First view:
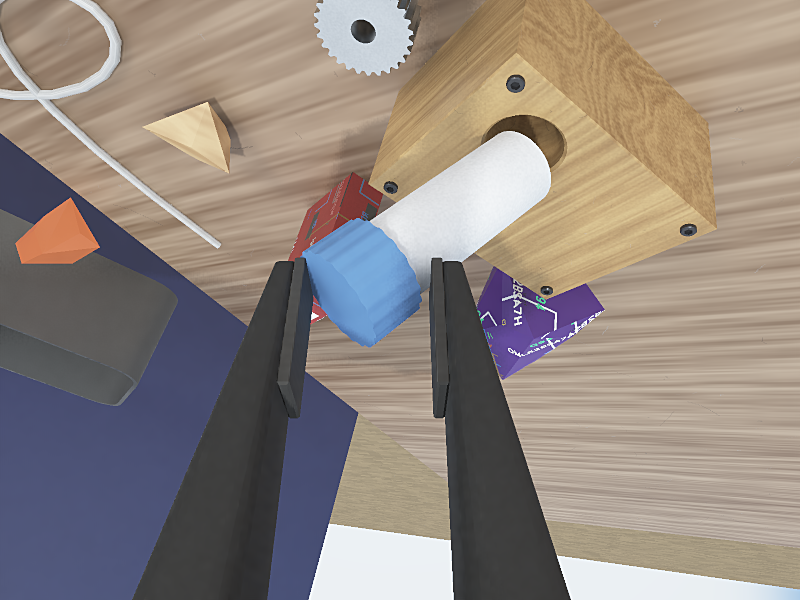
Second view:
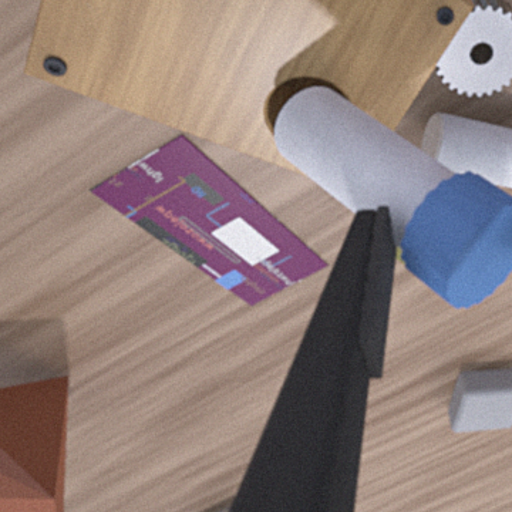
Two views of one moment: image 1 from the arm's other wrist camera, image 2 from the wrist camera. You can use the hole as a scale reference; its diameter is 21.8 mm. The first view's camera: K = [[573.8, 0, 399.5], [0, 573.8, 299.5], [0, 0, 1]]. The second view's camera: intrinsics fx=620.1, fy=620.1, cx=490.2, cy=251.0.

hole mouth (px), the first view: (523, 148)
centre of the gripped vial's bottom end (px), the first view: (521, 166)
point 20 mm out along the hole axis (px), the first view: (514, 203)
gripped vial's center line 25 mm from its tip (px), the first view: (457, 212)
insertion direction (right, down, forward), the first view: [0.21, -0.84, 0.50]
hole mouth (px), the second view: (310, 115)
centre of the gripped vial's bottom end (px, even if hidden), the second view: (308, 124)
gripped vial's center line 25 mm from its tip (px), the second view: (370, 169)
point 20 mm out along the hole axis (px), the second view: (311, 160)
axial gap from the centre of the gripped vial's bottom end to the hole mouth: 6 mm
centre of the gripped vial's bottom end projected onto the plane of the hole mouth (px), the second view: (308, 112)
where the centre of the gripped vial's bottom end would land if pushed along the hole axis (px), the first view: (523, 151)
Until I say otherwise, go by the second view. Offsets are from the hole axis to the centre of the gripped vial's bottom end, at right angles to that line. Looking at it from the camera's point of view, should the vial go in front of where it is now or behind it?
behind
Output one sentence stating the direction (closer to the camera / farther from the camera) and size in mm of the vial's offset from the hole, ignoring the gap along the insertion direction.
The vial is 1 mm closer to the camera.
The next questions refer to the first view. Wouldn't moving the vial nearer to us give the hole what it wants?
Yes
